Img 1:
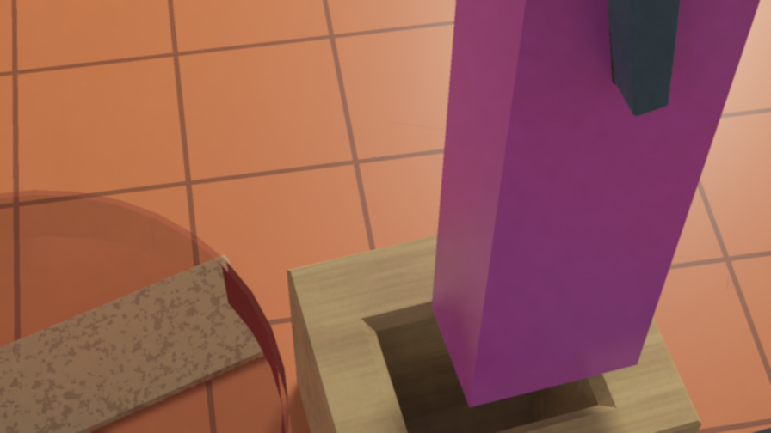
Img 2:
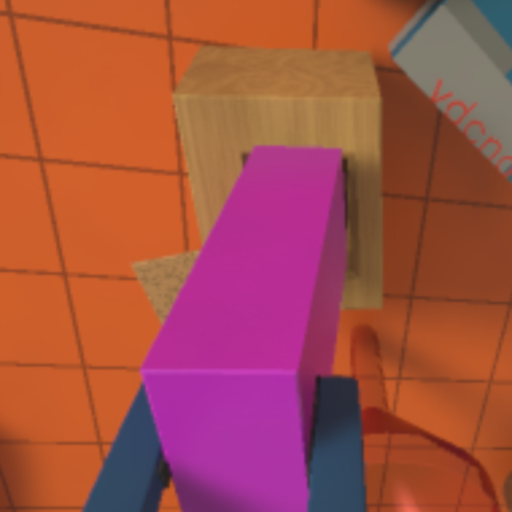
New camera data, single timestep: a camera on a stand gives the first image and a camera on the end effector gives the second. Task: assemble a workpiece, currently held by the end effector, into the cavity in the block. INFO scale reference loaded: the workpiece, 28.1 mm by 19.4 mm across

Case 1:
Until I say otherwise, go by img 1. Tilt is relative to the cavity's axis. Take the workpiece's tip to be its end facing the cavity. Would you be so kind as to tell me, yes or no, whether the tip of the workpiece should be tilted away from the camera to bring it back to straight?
Yes
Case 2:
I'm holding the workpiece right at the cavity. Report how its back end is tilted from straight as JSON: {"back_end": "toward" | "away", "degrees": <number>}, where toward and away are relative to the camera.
{"back_end": "away", "degrees": 5}
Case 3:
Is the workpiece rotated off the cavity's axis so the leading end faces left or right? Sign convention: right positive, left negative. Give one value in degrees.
2
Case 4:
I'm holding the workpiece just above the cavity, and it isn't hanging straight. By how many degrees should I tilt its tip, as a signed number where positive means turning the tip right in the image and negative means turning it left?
-2°
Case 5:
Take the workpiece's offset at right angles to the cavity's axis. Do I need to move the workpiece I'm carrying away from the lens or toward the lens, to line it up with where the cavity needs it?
I need to move it toward the lens.
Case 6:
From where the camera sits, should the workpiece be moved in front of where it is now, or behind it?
in front
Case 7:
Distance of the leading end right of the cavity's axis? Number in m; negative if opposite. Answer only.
0.0063
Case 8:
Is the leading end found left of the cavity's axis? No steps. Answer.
No
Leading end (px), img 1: [532, 336]
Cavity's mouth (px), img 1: [486, 362]
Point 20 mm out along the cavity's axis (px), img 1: [498, 304]
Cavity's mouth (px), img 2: [305, 221]
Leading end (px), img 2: [303, 204]
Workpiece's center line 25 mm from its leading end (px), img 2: [290, 252]
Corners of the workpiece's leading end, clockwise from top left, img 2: [255, 144], [341, 147], [347, 258], [269, 256]
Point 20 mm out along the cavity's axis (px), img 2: [303, 259]
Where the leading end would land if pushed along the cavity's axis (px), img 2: [304, 194]
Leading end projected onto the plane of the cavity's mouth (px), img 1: [527, 353]
